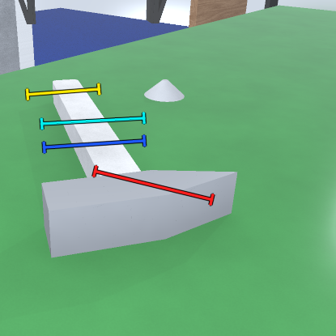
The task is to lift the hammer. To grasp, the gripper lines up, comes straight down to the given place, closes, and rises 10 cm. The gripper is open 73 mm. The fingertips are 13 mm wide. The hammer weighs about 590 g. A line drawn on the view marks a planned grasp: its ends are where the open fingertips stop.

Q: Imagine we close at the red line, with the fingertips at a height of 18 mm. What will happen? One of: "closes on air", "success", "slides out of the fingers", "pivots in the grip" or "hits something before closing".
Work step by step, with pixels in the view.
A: Open fingertips: [95, 171] and [211, 199]
Way in: a finger hits the hammer at [217, 178].
Answer: hits something before closing
